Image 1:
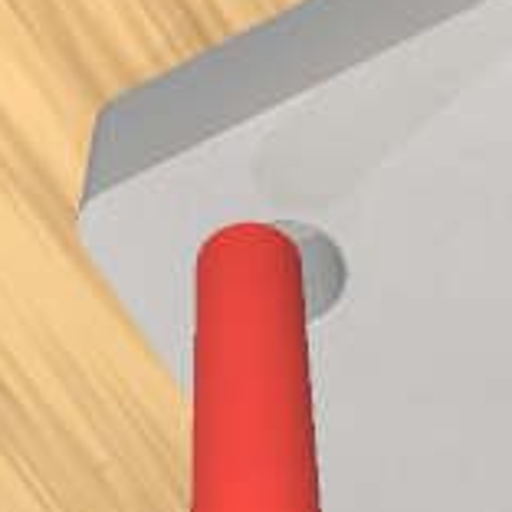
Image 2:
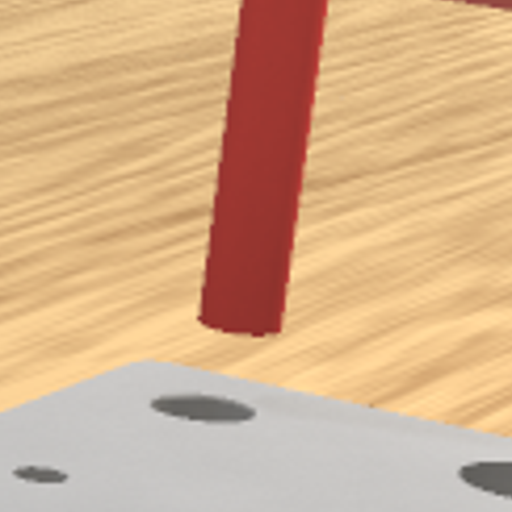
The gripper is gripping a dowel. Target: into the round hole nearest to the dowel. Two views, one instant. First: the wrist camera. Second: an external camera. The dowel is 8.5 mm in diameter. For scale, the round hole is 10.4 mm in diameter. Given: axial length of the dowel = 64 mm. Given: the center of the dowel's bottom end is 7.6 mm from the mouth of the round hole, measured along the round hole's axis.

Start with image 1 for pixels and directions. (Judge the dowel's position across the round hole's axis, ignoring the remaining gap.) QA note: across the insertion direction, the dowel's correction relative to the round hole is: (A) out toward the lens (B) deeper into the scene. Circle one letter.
B
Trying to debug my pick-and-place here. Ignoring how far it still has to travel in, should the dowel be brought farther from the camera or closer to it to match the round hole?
Farther
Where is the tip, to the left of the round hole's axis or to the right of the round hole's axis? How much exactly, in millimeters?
Left, 2.9 mm
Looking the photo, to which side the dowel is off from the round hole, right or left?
Left
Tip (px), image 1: [248, 267]
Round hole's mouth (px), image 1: [284, 277]
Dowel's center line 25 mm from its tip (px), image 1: [254, 466]
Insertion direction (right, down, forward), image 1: [0.02, -0.42, 0.91]
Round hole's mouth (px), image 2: [201, 407]
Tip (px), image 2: [239, 324]
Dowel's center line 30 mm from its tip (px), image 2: [280, 31]
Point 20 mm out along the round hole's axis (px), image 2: [226, 212]
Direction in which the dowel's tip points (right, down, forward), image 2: [-0.11, 0.94, 0.33]
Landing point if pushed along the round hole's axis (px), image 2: [230, 397]
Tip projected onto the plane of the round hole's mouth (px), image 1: [249, 219]
